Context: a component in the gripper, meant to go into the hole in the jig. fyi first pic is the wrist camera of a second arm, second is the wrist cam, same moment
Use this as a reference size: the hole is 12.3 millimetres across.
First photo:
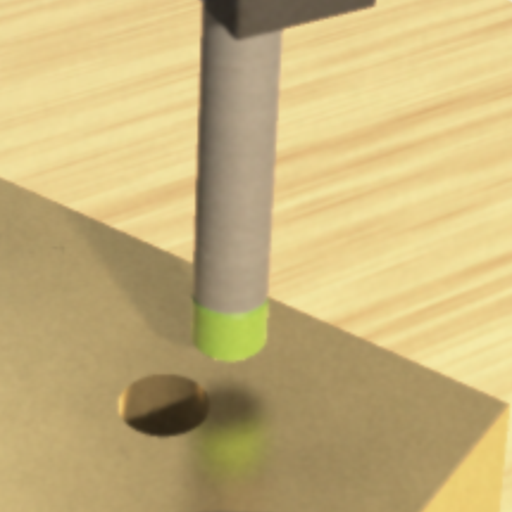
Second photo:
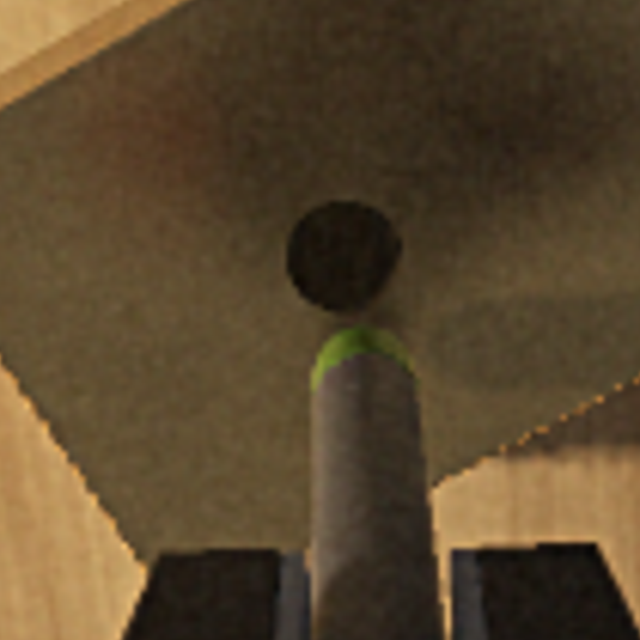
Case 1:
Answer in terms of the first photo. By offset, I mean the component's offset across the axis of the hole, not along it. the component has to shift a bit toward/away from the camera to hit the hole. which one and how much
toward, 6 mm
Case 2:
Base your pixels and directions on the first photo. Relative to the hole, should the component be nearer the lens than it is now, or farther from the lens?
Nearer
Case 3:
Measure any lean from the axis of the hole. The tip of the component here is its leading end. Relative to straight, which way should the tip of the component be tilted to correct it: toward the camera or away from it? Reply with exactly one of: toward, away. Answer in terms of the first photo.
away
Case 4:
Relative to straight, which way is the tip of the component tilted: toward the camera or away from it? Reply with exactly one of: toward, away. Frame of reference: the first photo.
toward
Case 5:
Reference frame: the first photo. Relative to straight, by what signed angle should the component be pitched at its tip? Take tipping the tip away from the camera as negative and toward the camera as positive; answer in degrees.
-2°
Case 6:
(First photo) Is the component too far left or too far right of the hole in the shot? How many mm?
Right, 9 mm
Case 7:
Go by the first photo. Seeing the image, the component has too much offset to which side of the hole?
The right
